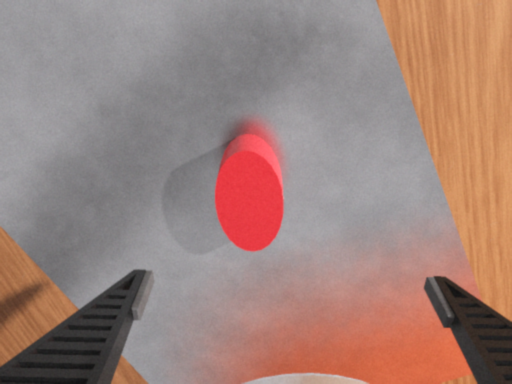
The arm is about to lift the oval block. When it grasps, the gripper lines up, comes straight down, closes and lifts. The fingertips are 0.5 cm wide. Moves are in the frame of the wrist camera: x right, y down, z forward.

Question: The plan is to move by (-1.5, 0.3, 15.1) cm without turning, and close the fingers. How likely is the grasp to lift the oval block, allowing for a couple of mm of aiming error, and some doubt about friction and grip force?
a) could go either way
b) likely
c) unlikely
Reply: c
